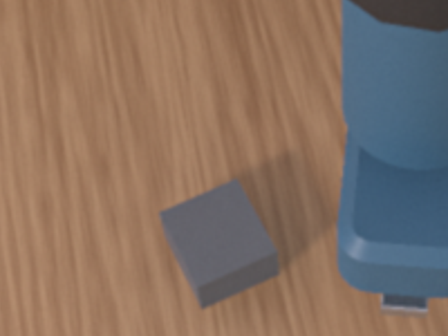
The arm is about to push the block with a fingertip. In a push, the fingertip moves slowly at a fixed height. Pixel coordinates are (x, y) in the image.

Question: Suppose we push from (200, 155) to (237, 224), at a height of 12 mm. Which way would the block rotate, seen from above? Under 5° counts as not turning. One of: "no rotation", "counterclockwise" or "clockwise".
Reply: clockwise
